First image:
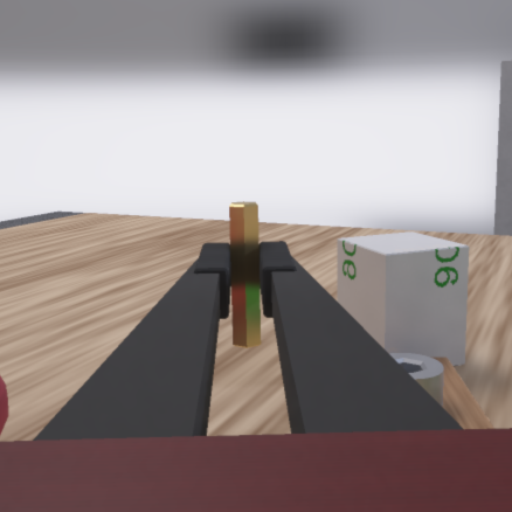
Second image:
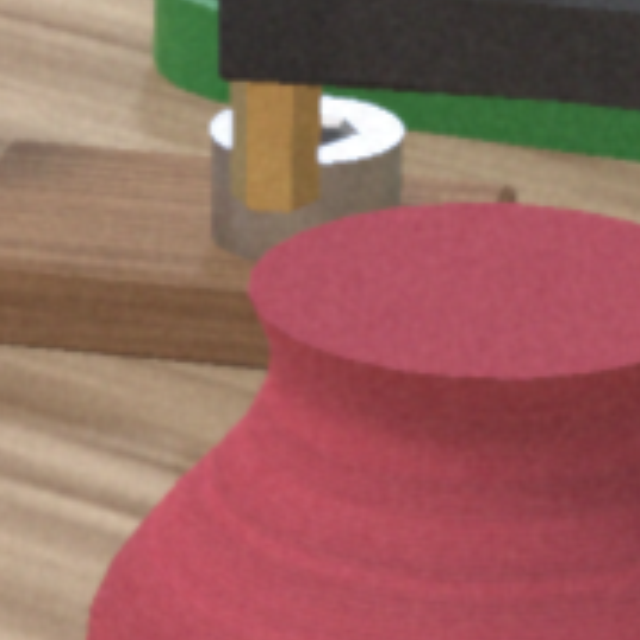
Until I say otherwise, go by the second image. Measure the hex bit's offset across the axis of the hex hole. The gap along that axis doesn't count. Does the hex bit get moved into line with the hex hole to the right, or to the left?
right
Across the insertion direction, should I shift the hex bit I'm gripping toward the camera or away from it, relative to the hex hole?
I should shift it away from the camera.
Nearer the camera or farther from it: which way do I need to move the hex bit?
Farther from it.
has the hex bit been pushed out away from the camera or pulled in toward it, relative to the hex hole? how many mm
pulled in toward the camera, 44 mm
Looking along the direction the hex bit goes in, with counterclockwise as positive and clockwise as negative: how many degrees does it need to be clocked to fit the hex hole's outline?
-4°
